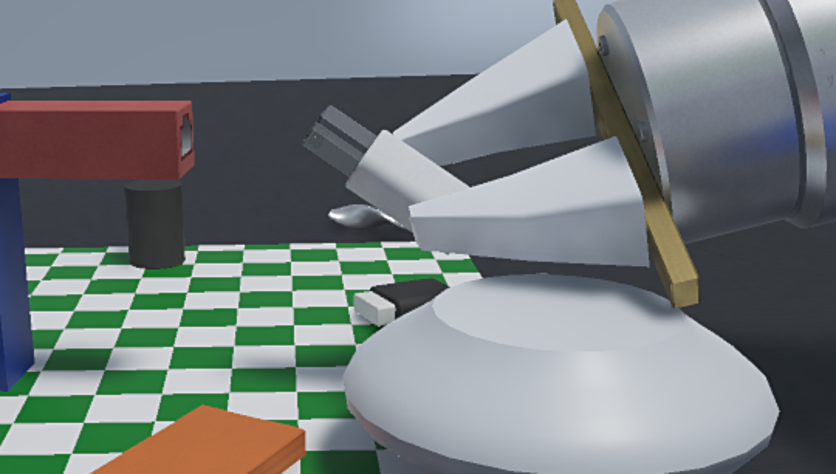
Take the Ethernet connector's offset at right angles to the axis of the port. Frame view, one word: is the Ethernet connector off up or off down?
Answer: up
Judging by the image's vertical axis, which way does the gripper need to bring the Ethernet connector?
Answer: Down
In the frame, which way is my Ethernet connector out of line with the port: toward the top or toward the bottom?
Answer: top
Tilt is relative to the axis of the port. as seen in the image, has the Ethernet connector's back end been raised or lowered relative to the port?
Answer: it's been lowered.
